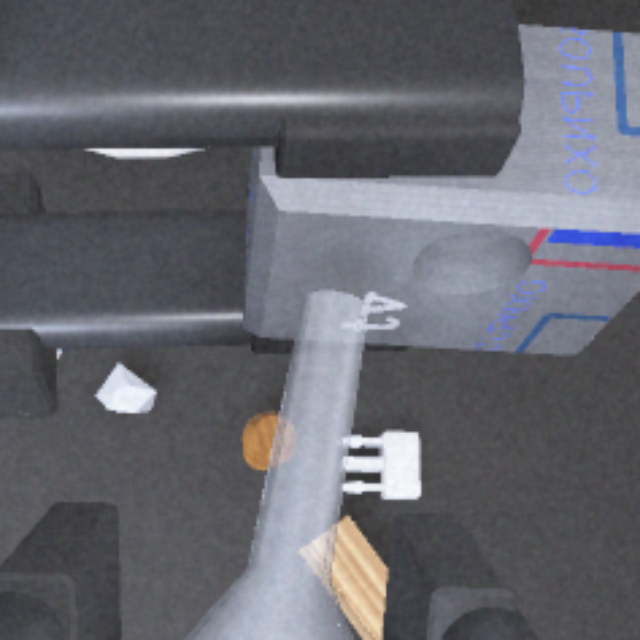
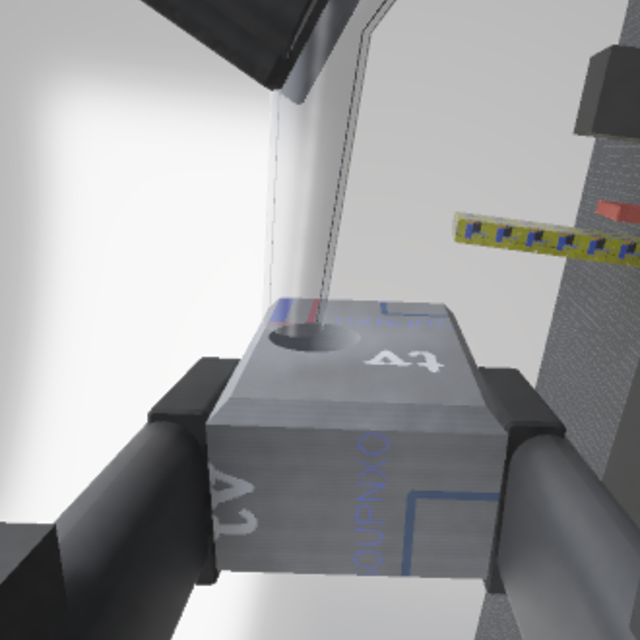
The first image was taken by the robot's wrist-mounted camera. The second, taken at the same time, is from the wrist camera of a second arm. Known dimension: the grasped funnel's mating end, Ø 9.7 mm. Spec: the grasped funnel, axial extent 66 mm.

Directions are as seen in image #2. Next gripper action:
Tilt the grasped funnel's back end 6° left and 8° away from the camera, pivoting on its tip. Move the grasped funnel 3.0 mm right and 16.6 mm away from the camera. Then guide it straight in.
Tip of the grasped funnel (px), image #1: (335, 304)
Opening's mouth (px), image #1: (471, 264)
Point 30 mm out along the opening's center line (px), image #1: (475, 501)
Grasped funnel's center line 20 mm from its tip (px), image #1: (306, 470)
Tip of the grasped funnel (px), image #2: (292, 322)
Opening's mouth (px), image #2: (314, 336)
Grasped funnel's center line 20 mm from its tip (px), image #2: (309, 156)
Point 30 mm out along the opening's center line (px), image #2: (315, 124)
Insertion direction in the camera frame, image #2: [-0.04, 0.91, 0.41]
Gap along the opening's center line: 7.2 mm
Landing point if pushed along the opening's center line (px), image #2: (293, 376)
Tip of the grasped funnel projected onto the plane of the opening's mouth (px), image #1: (336, 249)
